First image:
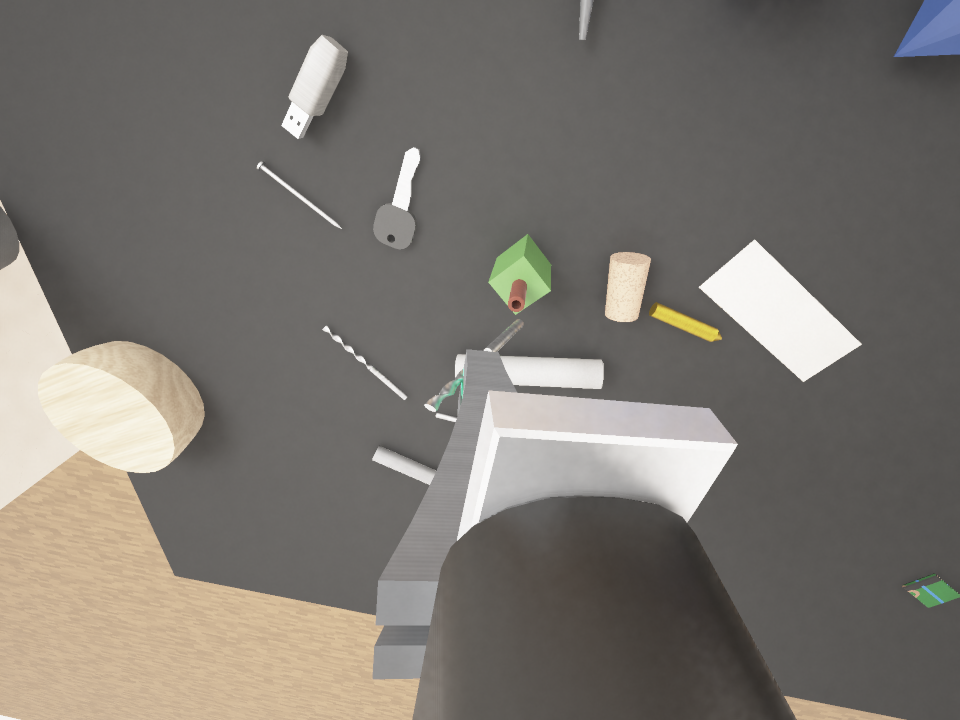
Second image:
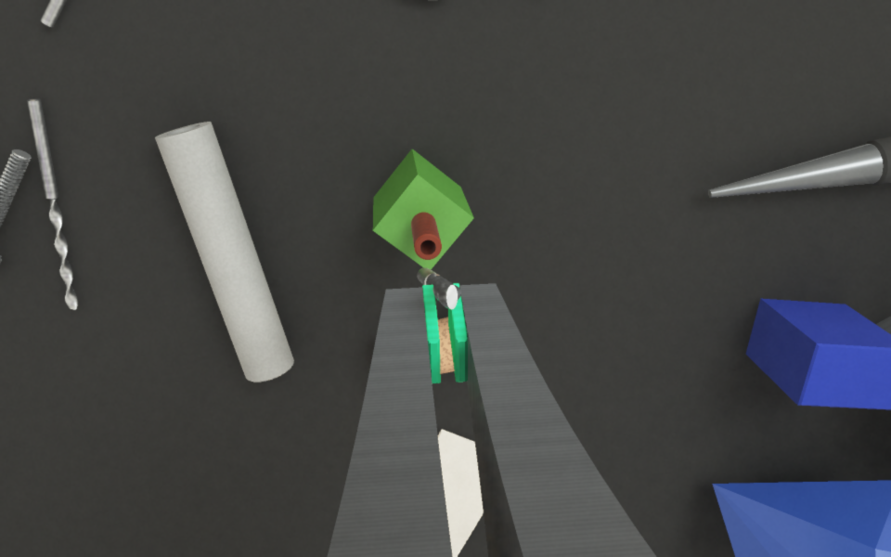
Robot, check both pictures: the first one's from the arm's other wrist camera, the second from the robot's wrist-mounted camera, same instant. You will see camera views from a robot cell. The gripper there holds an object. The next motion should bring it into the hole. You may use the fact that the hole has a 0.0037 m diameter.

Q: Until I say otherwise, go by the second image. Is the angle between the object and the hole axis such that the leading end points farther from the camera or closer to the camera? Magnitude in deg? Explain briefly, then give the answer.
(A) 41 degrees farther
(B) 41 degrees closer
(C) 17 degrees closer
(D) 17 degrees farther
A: Leading end at (424, 275)
50 mm back along its center line: (444, 291)
If it were straight, that would be at (443, 386)
The difference has a component of 86.8 px closer to the camera
At about 5.8 px/mm, that's 86.8 / 5.8 = 15.0 mm
Its tail end leans asin(15.0 / 50) = 17° that way, so its leading end points farther from the camera
=> D
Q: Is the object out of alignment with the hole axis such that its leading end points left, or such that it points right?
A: Left
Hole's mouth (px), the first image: (516, 304)
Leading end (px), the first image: (519, 323)
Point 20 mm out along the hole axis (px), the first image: (511, 328)
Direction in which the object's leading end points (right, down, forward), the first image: [0.43, -0.41, 0.81]
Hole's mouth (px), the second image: (428, 247)
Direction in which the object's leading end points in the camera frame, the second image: [-0.09, -0.05, 0.99]
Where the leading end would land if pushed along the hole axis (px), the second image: (421, 257)
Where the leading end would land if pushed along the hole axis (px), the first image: (521, 309)
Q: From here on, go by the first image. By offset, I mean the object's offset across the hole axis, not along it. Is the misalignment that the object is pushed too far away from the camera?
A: Yes
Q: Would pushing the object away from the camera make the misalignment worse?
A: Yes
